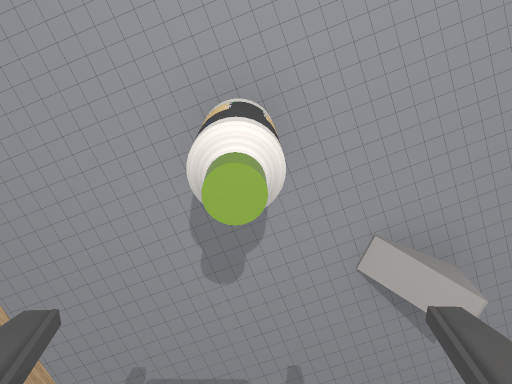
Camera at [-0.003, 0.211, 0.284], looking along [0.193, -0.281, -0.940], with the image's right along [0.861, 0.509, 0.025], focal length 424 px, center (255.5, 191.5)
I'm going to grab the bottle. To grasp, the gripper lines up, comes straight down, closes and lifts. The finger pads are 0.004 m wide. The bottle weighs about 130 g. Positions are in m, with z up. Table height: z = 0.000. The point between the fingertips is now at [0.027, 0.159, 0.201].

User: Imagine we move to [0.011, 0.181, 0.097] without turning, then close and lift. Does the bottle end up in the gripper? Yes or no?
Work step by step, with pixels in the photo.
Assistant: Open fingertips: [140, 119] and [333, 119]
Their height above the table: 0.097 m
Way in: clear.
Between the pads: nothing. They close 0.012 m to the side of it.
Answer: No
